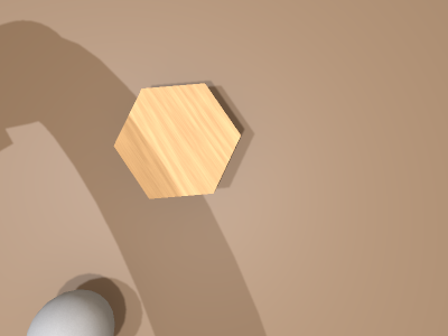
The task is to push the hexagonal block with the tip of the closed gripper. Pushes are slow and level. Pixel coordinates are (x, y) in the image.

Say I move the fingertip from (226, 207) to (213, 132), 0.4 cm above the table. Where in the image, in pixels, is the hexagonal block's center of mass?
(180, 140)

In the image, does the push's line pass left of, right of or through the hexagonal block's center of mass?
Right of it

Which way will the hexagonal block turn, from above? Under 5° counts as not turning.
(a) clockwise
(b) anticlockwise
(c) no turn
b
